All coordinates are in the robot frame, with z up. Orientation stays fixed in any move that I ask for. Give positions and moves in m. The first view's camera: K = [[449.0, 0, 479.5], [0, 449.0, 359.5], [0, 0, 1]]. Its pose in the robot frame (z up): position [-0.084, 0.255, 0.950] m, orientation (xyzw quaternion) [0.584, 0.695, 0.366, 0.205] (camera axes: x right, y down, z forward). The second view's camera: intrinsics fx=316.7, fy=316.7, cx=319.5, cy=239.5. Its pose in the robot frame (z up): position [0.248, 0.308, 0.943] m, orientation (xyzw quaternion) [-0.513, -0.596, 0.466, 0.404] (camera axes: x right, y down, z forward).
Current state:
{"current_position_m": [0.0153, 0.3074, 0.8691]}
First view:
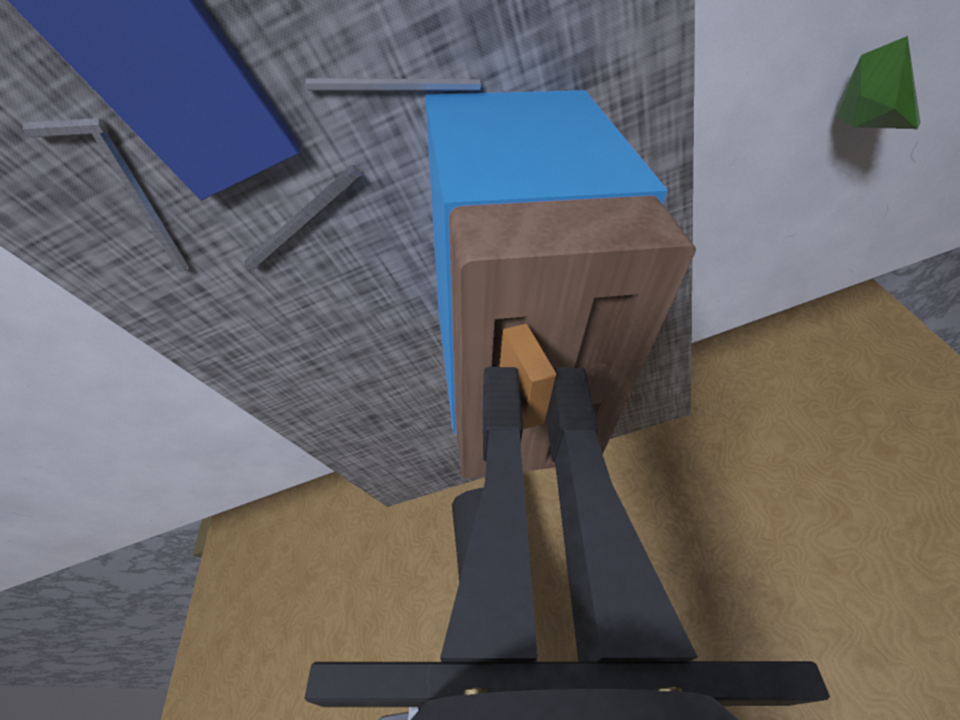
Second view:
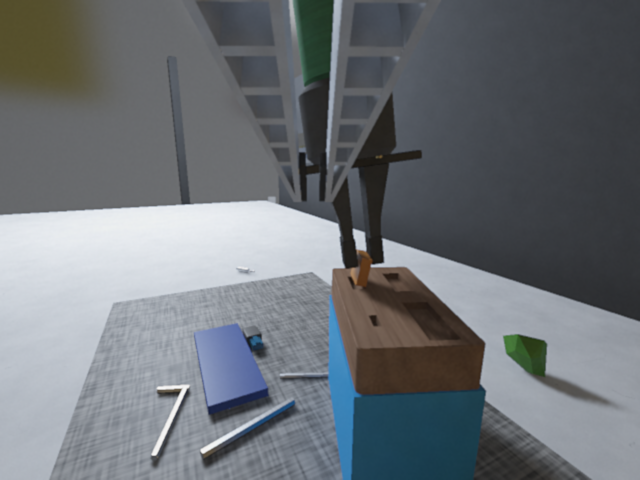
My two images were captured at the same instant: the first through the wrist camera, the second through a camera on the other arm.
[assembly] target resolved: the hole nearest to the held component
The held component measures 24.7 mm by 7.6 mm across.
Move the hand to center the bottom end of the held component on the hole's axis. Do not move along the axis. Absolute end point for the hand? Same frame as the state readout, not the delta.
[0.0151, 0.3064, 0.8691]
